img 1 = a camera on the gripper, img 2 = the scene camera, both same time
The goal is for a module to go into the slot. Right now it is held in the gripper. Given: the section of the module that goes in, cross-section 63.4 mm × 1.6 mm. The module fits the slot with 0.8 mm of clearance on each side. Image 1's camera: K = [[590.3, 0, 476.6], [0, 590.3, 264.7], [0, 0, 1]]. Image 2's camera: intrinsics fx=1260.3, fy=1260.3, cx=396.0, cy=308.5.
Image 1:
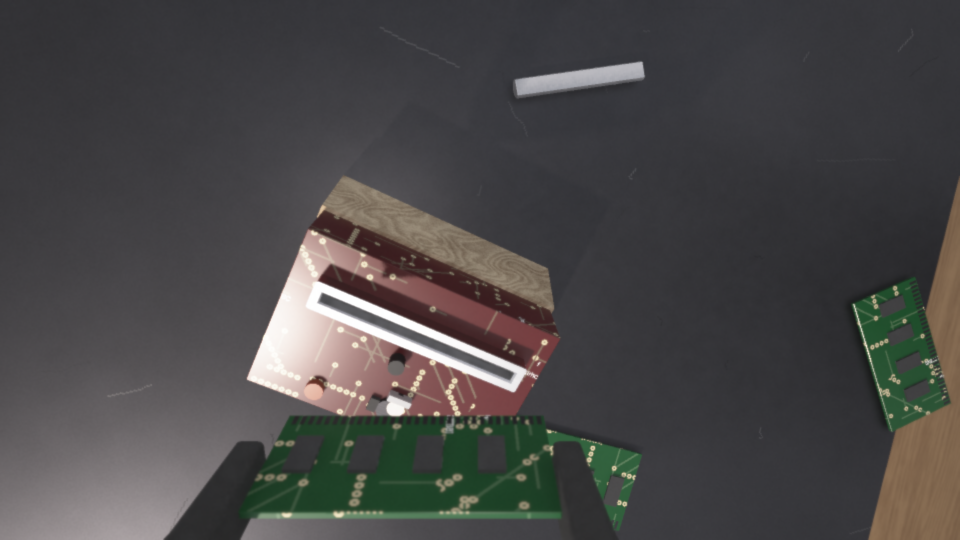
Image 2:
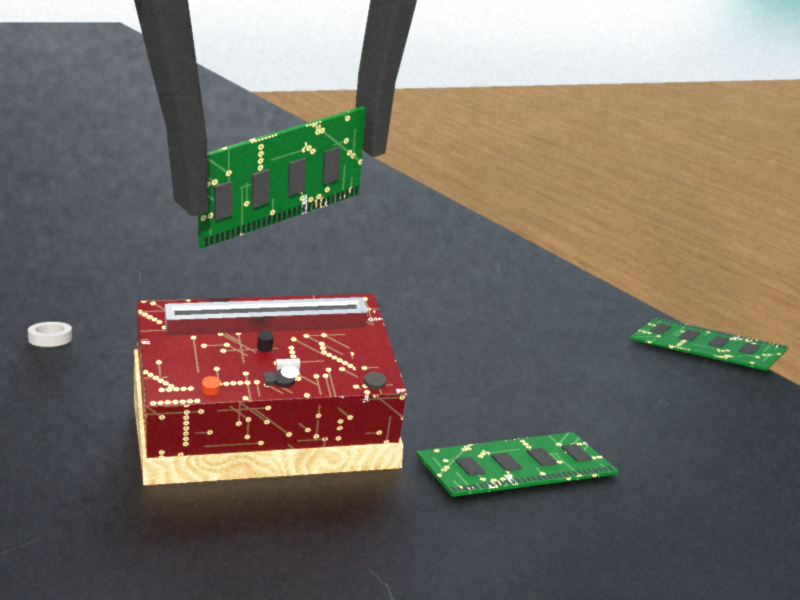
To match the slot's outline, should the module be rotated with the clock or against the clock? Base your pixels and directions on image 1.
with
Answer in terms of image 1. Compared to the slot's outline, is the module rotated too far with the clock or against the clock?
against
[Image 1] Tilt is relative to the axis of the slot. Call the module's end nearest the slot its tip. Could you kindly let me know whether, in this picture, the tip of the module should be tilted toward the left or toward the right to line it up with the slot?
The tip should be tilted toward the left.
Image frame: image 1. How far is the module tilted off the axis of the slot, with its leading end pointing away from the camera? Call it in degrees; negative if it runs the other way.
1
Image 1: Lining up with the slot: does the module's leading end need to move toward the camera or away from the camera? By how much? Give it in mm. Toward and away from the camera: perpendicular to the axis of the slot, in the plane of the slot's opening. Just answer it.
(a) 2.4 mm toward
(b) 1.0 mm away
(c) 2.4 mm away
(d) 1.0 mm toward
a
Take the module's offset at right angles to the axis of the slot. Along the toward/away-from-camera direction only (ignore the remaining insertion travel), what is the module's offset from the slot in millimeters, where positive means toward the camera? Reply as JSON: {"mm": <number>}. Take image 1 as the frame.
{"mm": -2.4}
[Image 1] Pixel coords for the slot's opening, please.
[419, 339]
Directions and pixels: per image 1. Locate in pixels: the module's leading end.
[416, 417]
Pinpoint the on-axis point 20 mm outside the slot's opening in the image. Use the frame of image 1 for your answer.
[415, 371]
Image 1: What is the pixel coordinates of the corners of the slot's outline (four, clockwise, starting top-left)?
[322, 293], [514, 374], [510, 381], [318, 302]
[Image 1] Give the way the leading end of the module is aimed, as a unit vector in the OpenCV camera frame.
[0.00, -0.32, 0.95]
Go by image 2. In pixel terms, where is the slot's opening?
[267, 308]
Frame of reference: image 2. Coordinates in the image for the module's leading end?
[282, 219]
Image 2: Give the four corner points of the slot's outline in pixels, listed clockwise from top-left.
[174, 308], [356, 302], [358, 307], [174, 314]
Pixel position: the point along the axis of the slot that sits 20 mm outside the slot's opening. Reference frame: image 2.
[270, 261]
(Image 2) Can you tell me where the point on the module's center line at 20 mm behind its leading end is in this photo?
[283, 168]
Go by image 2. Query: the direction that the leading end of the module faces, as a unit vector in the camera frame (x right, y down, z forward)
[-0.08, 0.79, 0.61]
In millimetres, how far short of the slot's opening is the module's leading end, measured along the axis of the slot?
38.3 mm
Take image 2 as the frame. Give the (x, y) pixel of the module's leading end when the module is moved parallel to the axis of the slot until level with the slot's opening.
[275, 310]
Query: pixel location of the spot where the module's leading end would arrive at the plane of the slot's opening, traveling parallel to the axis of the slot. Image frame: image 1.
[424, 346]
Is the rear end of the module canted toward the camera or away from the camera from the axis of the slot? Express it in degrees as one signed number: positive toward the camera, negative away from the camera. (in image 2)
1
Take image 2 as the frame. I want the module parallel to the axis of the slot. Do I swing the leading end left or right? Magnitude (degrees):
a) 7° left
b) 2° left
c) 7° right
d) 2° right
b
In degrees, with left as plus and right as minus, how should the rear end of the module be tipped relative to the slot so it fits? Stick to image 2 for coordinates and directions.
-2°
